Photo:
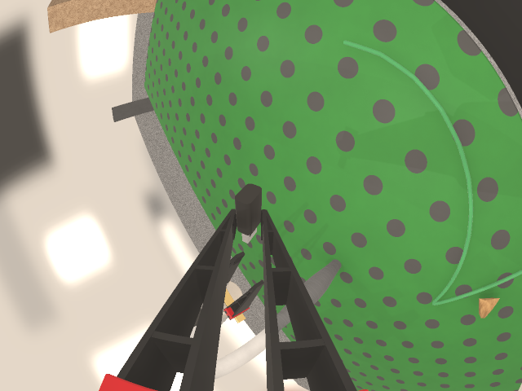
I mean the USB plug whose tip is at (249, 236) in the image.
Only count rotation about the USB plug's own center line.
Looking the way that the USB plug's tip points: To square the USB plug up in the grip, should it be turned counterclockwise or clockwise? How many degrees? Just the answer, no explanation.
Counterclockwise, 29°
